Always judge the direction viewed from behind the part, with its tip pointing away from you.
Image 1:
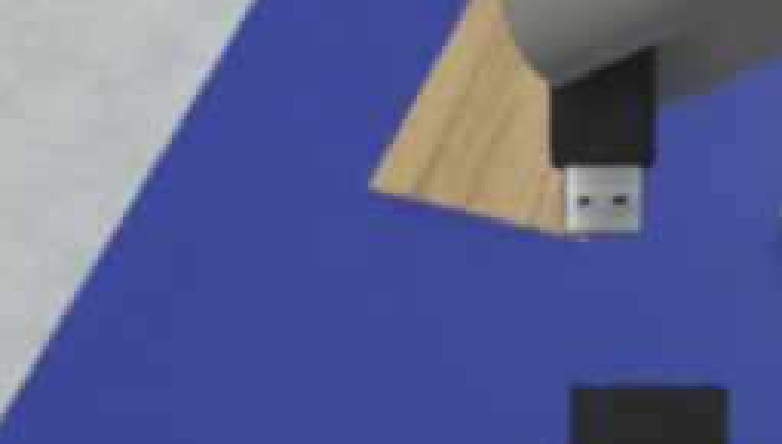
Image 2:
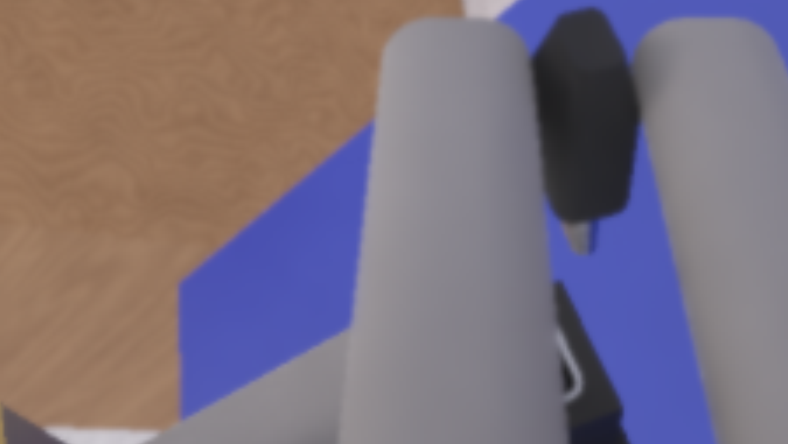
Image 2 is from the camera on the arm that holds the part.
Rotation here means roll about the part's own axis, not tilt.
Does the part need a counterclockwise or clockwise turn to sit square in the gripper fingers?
clockwise
